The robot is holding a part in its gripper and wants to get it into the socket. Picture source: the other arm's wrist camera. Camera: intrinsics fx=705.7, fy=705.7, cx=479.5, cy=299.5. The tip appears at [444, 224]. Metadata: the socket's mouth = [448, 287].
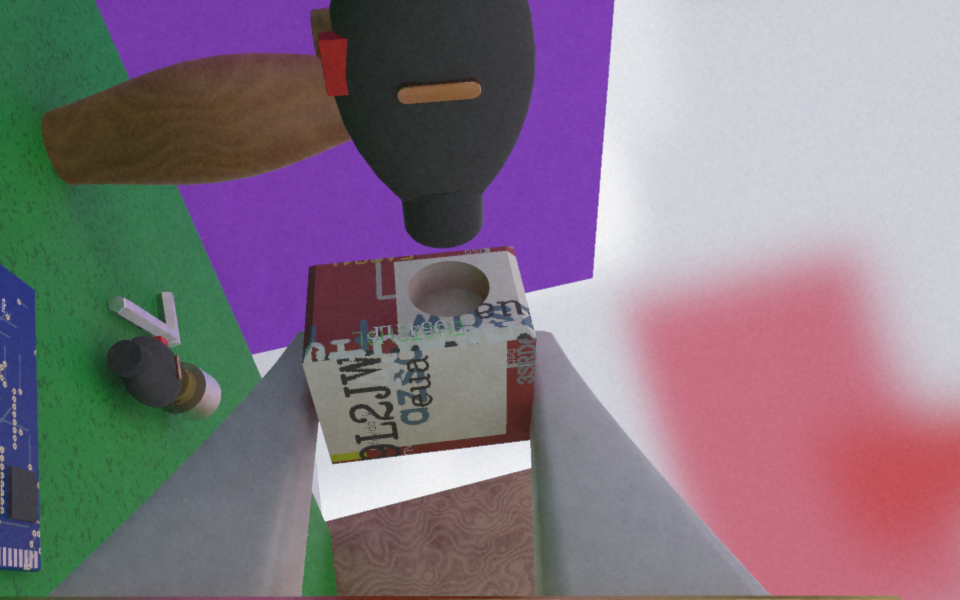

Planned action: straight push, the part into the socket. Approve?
Yes. It's lined up and straight, so push it straight in.
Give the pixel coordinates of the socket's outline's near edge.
[450, 316]
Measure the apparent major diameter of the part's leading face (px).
74 px
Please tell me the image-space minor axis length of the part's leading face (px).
45 px
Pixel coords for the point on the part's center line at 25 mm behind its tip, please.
[431, 45]
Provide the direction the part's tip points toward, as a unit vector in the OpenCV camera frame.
[0.02, 0.72, 0.69]
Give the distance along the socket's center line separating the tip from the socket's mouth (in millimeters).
11.6 mm
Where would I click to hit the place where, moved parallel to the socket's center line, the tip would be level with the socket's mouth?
[448, 287]
